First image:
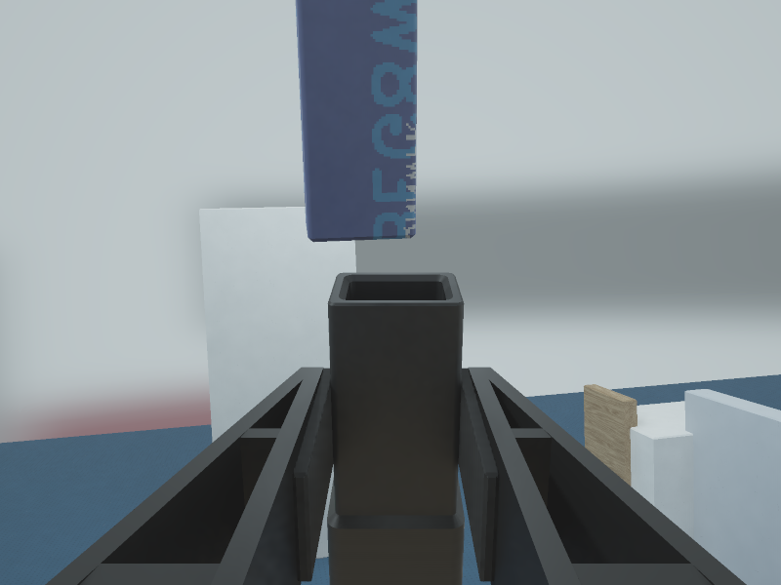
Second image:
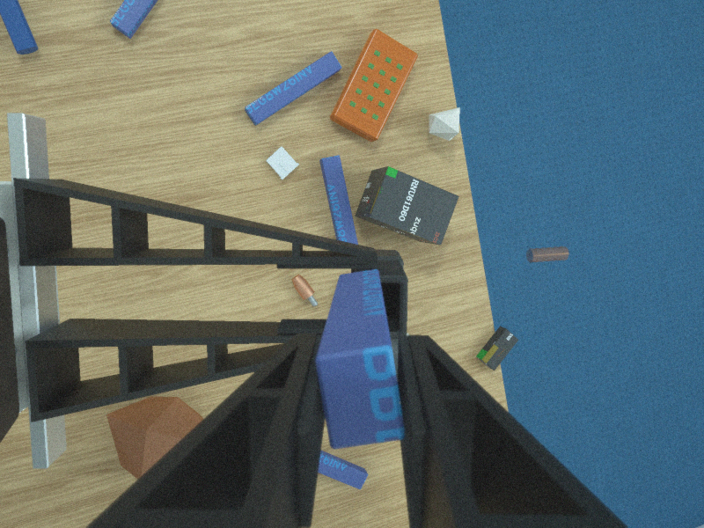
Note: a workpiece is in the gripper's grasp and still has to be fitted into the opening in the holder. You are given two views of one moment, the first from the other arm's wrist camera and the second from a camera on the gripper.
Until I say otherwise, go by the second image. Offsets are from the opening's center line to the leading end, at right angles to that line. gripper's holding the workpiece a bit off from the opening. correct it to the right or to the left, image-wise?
to the right

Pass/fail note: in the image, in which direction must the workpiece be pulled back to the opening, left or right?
Right

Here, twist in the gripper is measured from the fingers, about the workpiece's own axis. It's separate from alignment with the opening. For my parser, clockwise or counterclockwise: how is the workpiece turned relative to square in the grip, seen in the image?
counterclockwise

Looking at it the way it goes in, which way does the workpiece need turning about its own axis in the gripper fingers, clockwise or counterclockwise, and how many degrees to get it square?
9° clockwise

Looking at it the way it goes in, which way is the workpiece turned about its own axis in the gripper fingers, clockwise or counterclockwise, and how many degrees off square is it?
9° counterclockwise

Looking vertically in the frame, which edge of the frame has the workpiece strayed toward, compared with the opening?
The top edge

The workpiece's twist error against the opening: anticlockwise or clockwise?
The twist error is anticlockwise.

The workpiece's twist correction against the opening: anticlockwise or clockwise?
The twist correction is clockwise.
